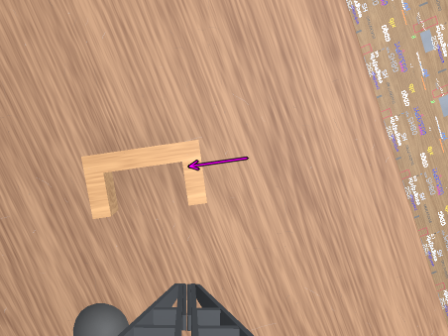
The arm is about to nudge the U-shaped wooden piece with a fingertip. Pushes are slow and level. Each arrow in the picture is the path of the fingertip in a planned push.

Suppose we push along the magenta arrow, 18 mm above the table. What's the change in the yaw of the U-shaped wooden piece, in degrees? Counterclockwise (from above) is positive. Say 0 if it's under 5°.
0

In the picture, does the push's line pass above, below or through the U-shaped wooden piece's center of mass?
Through it

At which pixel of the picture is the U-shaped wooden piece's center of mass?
(145, 170)

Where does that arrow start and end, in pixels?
From (246, 158) to (189, 166)
